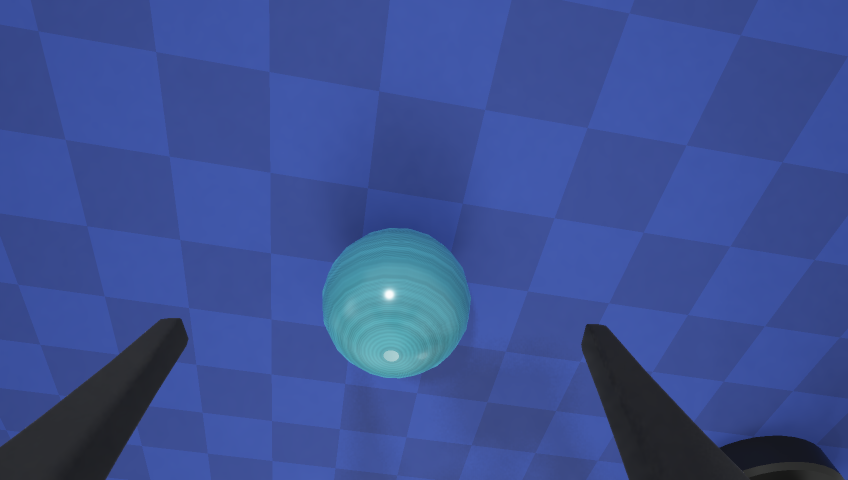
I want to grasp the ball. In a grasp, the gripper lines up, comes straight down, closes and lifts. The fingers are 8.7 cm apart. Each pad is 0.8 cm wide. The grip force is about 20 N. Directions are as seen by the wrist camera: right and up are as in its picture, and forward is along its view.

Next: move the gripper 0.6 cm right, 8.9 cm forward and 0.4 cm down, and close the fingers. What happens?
It's held firmly, and lifts cleanly.

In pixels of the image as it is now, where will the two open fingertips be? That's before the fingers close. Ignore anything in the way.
[310, 297] and [521, 300]
